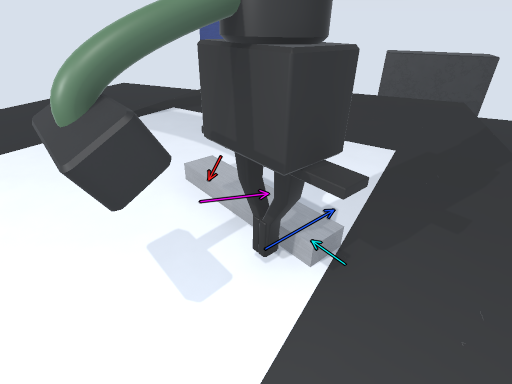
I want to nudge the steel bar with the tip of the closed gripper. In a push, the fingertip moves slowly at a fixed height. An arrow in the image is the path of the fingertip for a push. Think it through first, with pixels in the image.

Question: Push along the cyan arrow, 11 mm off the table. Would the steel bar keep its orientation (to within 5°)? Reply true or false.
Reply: Center of mass: [249, 198]
Path: [345, 264] to [312, 241]
The line of the push goes through the center of mass.
That leaves almost no lever to turn it.
Answer: true
